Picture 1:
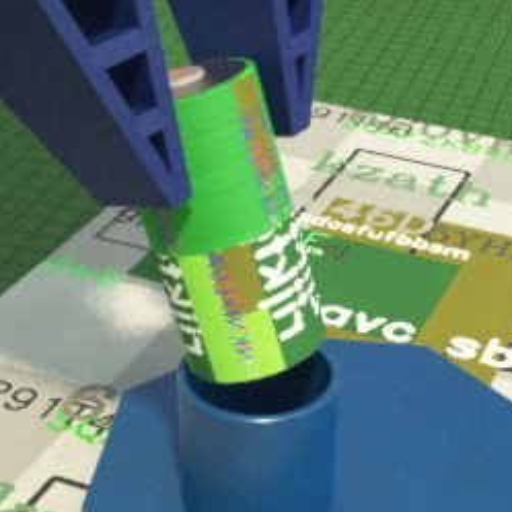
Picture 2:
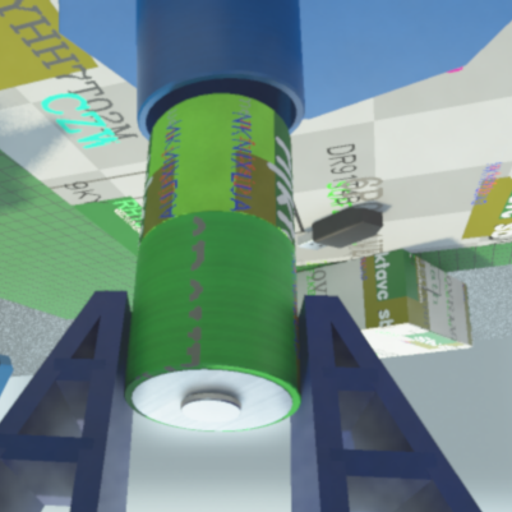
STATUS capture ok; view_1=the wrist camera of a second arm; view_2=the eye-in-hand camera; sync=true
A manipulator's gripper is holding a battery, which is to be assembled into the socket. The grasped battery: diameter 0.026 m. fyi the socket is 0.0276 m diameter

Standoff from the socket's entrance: 0.005 m
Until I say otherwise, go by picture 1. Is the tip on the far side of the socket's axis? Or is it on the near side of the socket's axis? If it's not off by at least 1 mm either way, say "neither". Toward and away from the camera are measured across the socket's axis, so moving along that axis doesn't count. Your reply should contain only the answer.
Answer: neither
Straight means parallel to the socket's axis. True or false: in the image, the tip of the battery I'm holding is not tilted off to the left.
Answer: True
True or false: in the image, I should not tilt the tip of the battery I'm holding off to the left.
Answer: False
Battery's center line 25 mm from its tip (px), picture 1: (220, 223)
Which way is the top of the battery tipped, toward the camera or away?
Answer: away
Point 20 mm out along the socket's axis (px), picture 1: (259, 278)
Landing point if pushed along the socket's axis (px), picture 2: (218, 123)
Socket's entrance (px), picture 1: (258, 371)
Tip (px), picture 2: (219, 150)
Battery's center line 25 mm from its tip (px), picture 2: (215, 263)
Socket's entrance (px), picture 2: (220, 122)
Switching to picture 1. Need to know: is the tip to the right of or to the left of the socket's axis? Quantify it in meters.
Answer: 0.000 m
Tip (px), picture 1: (258, 349)
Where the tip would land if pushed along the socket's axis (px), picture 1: (258, 372)
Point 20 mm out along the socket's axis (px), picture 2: (223, 225)
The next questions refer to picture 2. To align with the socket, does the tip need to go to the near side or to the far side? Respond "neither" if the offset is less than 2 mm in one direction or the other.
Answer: neither
